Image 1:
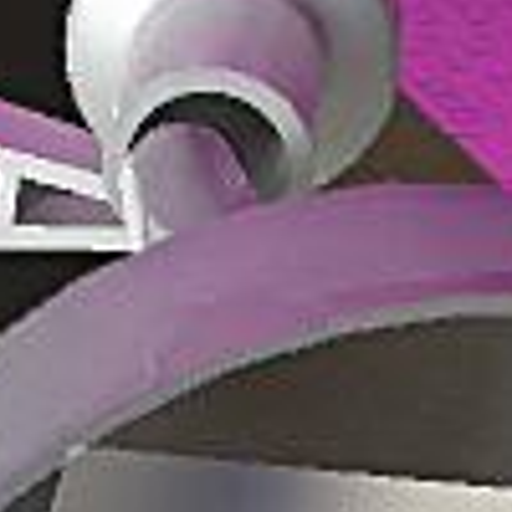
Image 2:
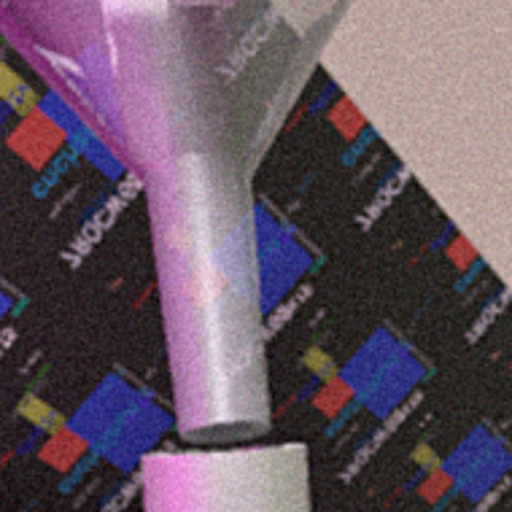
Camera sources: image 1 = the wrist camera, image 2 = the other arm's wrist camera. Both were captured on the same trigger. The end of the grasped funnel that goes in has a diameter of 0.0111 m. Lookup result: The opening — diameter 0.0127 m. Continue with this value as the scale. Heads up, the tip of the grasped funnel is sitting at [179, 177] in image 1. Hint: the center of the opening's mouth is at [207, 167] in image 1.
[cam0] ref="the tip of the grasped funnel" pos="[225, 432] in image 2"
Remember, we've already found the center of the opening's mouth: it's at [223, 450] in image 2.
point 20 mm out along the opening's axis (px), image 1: [179, 293]
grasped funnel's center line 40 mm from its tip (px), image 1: [282, 473]
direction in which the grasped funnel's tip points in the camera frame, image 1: [-0.23, -0.26, 0.94]
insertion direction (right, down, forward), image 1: [0.01, -0.27, 0.96]
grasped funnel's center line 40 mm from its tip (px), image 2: [186, 80]
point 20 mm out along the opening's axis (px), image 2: [210, 253]
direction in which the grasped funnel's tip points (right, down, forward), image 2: [0.10, 0.96, -0.26]
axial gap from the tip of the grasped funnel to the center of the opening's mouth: 1.8 mm
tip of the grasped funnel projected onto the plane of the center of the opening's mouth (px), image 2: [226, 451]
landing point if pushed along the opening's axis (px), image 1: [181, 167]

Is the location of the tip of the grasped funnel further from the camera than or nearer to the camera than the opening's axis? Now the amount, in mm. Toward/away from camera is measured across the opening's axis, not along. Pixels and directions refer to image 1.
further, 0.5 mm

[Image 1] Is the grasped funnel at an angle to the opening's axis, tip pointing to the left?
yes

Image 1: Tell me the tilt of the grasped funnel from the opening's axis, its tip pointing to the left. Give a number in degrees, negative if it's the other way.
+14

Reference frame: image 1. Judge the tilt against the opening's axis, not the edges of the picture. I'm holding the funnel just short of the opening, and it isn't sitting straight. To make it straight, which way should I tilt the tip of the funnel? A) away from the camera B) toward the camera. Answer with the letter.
B

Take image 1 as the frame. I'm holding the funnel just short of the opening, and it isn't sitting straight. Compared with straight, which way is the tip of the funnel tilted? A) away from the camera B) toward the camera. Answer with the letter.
A

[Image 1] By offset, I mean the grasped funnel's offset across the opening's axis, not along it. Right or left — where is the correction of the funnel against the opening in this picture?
Right

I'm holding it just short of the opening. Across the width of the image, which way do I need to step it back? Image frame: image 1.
To the right.
